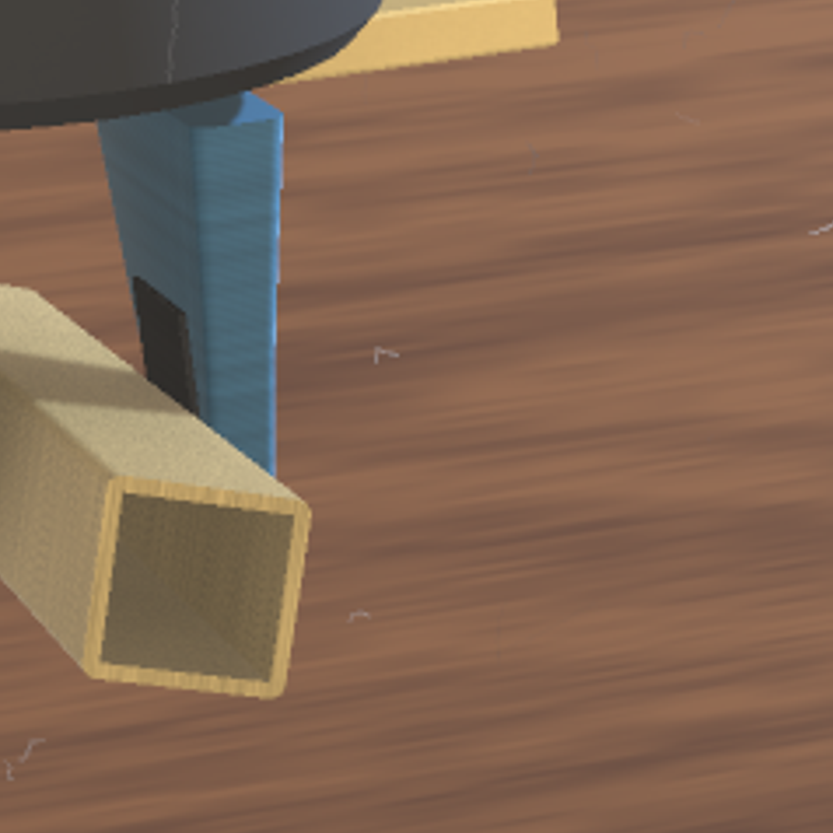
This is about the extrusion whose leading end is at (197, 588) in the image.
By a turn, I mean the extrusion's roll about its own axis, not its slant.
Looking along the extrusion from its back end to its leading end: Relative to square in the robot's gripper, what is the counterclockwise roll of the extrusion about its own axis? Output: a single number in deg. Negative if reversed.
17
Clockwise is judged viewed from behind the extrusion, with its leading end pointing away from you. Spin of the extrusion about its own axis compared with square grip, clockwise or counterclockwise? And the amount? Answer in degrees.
Counterclockwise, 17°
